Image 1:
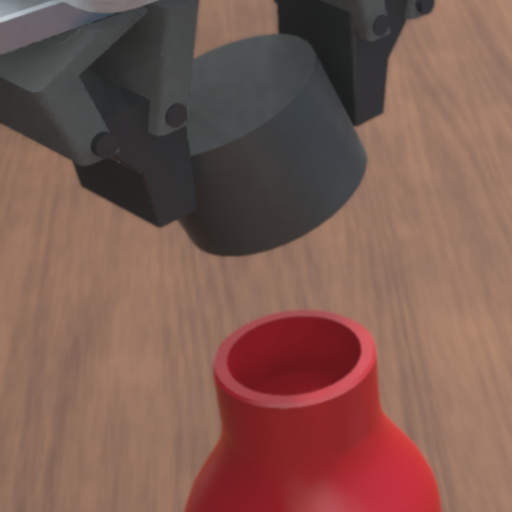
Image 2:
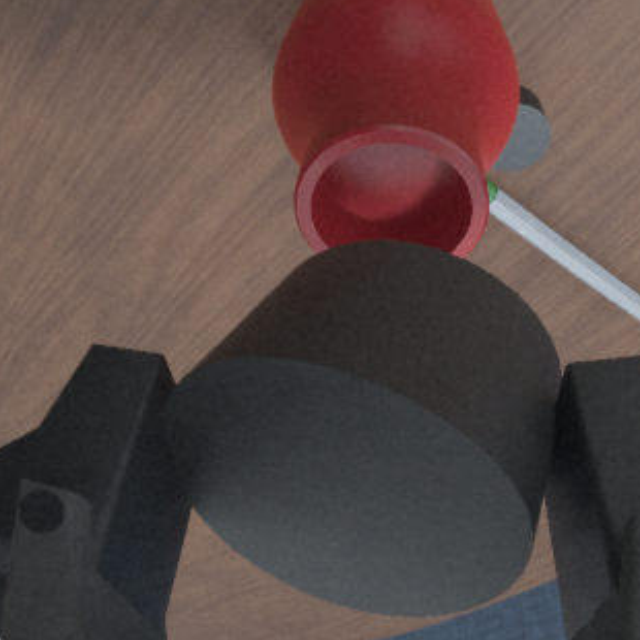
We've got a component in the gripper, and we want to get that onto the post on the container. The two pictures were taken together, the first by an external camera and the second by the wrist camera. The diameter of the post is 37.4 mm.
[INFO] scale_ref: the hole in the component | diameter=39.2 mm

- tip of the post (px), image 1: (294,354)
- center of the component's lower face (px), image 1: (278,191)
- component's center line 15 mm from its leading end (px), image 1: (245,137)
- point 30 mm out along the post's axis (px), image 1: (281,245)
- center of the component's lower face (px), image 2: (406,373)
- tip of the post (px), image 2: (391,212)
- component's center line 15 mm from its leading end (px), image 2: (368,444)
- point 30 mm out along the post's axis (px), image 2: (387,326)
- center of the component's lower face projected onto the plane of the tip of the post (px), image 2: (406,202)
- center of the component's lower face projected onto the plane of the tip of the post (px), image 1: (296,344)
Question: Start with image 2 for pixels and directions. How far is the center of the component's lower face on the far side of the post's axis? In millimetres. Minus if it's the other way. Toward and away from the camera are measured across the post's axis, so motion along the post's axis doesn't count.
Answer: -2.5
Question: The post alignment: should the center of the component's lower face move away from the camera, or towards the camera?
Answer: away
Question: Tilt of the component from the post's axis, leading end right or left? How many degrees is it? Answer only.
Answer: 17° right
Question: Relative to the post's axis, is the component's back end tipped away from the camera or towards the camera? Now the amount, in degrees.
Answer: 11° towards
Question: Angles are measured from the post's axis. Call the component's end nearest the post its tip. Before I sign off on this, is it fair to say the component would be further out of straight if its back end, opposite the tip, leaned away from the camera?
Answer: No
